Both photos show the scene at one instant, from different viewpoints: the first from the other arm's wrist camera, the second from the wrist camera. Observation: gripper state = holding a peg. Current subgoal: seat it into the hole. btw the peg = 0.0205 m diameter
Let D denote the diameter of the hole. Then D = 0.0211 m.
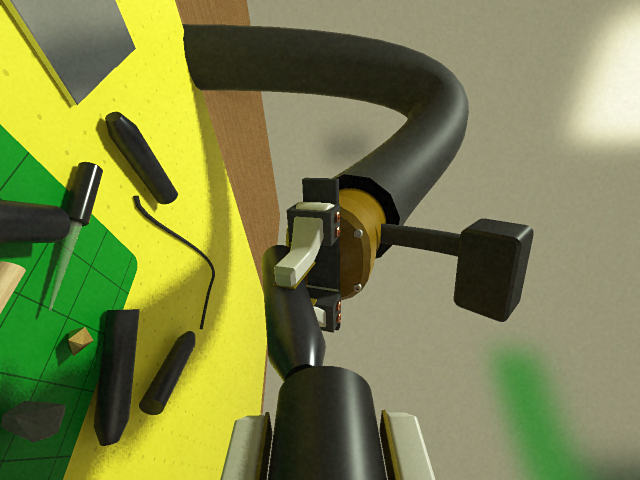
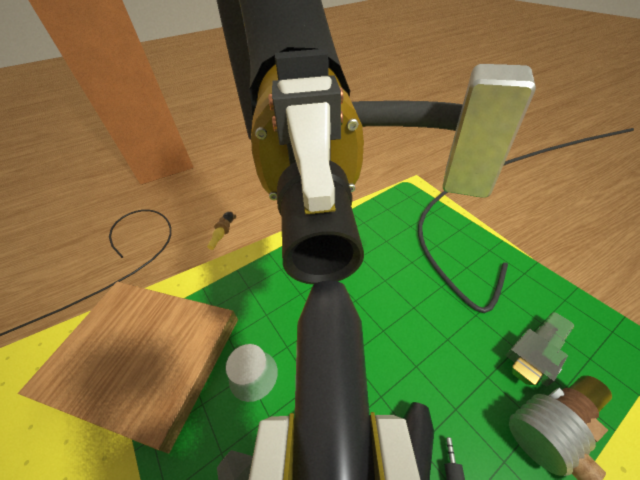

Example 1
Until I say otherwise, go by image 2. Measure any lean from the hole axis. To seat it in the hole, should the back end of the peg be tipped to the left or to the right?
right
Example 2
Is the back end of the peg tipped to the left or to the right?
left
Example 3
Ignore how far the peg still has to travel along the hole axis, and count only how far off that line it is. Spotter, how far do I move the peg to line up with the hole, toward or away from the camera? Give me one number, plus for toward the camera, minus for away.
+7 mm
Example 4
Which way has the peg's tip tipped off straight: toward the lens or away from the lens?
Toward the lens, by 12°.
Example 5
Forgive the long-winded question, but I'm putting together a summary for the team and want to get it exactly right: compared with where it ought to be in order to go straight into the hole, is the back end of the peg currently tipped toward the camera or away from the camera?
Away
